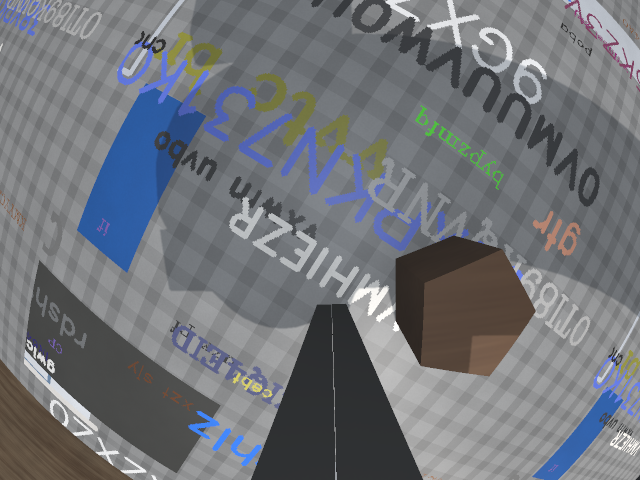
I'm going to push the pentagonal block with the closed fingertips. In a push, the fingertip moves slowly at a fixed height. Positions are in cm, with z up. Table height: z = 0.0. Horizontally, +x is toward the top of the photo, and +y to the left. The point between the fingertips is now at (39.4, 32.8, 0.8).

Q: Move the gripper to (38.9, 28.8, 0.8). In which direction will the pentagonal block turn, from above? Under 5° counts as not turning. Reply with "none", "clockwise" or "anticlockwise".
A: anticlockwise
